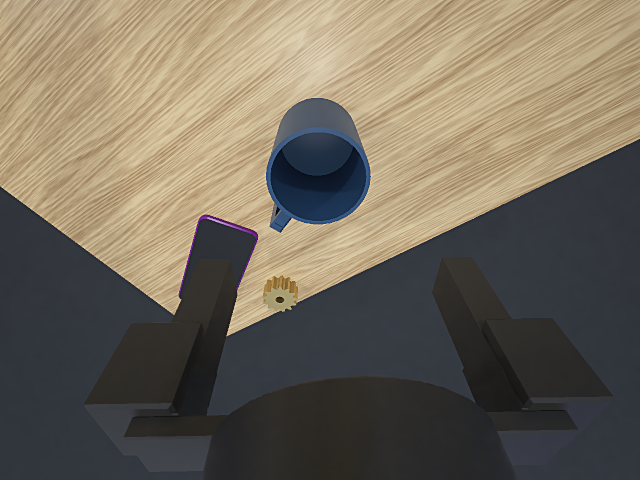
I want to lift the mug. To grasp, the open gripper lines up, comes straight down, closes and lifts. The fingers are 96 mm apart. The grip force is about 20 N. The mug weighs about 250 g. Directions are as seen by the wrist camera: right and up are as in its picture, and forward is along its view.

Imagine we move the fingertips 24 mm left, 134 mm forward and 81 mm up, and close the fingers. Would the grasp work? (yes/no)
no

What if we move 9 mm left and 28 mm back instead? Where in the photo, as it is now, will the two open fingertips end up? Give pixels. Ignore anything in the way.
(192, 285) and (440, 283)

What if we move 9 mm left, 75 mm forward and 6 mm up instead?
(249, 256) and (384, 255)

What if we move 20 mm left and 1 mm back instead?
(191, 277) and (395, 275)

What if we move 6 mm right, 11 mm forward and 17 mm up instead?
(251, 240) and (440, 239)
